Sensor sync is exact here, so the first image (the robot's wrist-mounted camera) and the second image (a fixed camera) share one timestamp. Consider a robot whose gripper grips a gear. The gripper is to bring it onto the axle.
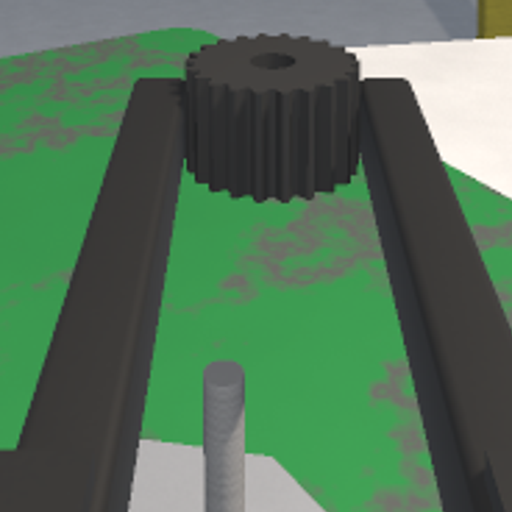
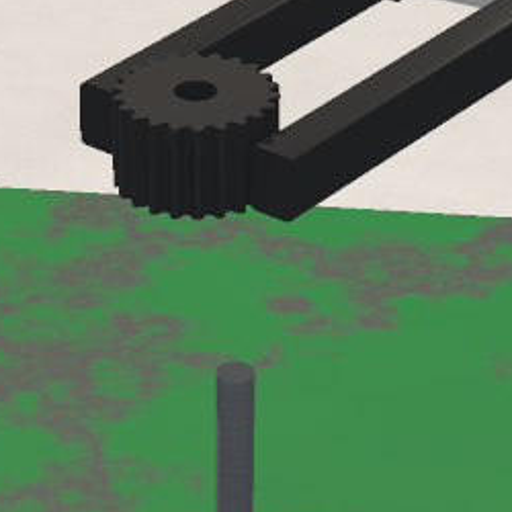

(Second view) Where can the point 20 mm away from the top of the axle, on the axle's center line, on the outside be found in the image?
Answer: (236, 251)

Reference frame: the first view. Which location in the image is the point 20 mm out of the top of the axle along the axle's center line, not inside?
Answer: (223, 234)

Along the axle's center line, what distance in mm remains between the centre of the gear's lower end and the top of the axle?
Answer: 29.6 mm

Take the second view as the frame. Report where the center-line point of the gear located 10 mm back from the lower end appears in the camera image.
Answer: (195, 115)

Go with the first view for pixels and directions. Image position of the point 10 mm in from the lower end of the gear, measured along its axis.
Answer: (272, 88)

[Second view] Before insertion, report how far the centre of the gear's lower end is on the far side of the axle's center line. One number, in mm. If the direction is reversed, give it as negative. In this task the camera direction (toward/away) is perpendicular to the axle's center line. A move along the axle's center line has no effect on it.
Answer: 3.2

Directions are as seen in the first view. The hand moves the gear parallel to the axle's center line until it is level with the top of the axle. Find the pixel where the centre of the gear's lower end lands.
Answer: (271, 368)

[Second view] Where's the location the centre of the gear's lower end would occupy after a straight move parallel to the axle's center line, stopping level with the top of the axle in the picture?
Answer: (194, 359)

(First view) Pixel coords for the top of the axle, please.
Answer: (223, 372)

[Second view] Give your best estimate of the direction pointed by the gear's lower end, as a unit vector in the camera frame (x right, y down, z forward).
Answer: [0.04, 0.87, 0.50]

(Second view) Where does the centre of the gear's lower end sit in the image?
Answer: (195, 179)

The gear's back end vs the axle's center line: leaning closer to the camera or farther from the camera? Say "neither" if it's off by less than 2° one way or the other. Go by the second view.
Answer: neither

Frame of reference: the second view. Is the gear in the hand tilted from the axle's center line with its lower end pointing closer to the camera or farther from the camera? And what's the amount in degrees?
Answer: 0°

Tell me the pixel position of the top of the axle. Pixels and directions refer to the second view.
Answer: (235, 372)

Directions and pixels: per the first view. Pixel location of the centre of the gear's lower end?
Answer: (272, 161)
